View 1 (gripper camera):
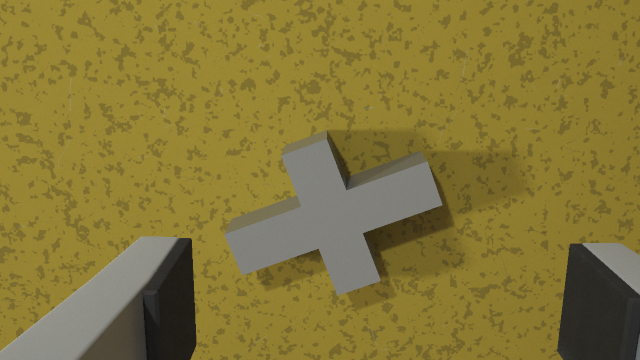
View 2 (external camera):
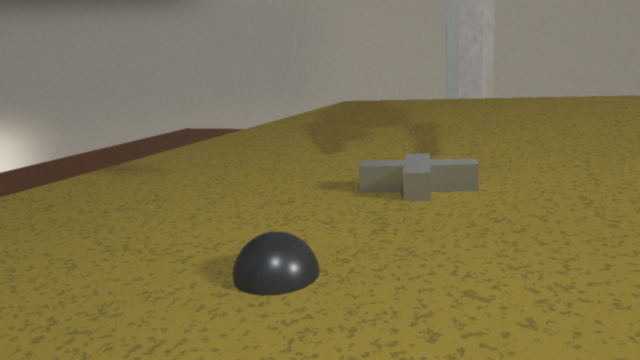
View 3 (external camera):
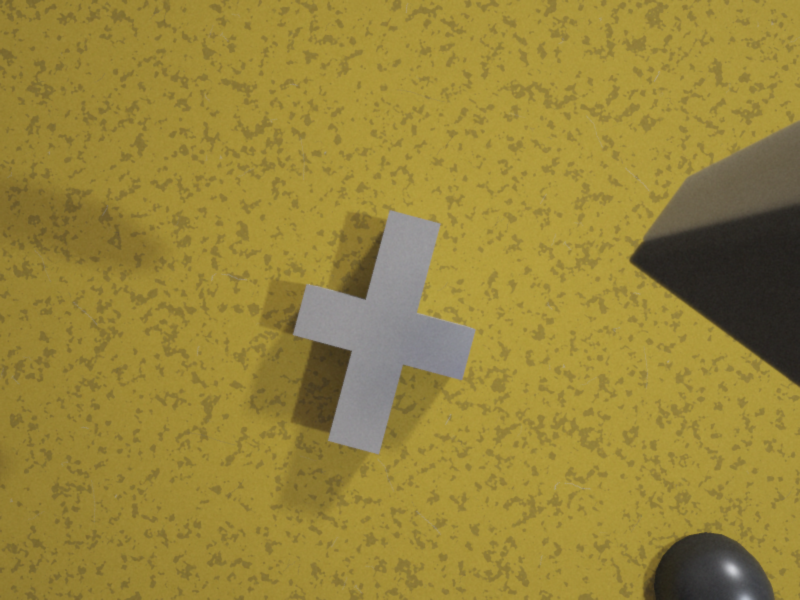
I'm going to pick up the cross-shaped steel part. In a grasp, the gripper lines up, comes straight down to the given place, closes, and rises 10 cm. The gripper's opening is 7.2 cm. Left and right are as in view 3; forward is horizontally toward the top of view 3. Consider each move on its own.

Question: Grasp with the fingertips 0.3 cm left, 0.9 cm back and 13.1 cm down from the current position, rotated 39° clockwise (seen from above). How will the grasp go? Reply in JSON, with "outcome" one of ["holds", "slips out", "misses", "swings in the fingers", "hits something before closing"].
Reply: {"outcome": "holds"}

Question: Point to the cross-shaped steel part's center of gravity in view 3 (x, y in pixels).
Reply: (385, 330)

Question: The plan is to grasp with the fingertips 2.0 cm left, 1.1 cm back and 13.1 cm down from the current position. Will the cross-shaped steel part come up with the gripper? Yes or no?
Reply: No

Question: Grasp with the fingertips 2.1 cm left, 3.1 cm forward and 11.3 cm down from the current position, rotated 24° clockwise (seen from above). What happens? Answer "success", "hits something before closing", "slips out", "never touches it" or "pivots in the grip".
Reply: never touches it

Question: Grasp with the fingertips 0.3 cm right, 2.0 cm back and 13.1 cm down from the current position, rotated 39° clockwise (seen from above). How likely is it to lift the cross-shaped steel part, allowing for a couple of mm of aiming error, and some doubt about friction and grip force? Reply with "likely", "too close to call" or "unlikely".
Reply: too close to call

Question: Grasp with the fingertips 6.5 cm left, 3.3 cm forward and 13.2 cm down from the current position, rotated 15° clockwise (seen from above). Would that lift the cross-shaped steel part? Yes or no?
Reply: No

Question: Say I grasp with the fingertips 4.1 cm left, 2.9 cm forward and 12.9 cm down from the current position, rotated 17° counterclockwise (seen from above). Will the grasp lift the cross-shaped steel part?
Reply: Yes.

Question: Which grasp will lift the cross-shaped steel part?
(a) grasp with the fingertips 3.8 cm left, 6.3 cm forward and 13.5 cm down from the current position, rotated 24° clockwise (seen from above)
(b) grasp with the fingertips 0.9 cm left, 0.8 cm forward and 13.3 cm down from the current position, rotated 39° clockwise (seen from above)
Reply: (b)

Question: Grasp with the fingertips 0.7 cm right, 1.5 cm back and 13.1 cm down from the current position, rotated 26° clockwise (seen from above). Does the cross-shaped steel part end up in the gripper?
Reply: No

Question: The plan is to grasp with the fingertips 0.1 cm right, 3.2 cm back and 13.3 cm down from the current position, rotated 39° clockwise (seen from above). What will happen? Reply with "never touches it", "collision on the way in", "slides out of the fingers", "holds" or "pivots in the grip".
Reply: never touches it

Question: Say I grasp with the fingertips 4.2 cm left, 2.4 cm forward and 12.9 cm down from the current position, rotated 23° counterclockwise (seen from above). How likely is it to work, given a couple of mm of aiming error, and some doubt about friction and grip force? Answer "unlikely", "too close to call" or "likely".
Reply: likely

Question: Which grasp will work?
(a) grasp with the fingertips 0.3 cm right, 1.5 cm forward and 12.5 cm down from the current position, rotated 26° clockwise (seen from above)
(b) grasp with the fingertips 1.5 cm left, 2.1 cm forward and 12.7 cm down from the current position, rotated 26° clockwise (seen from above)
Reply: (b)
